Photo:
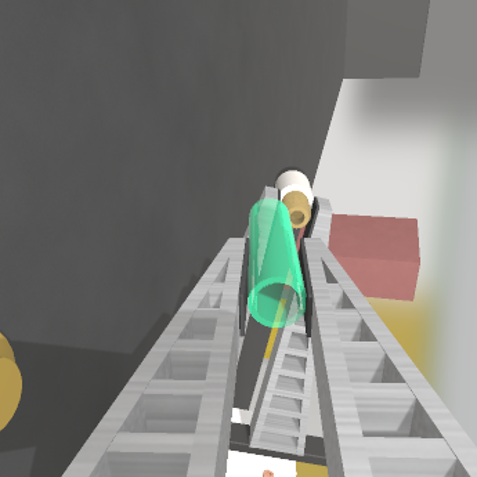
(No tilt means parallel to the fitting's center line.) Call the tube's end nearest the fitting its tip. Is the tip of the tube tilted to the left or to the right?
The tip is tilted to the left.

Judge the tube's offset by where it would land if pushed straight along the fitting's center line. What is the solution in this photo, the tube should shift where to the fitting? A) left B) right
B

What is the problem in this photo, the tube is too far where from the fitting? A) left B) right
A

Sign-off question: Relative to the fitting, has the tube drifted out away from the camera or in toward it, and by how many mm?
In toward the camera, 1.2 mm

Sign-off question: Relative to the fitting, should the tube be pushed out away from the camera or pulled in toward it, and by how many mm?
Out away from the camera, 1.2 mm

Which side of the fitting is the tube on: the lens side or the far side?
the lens side
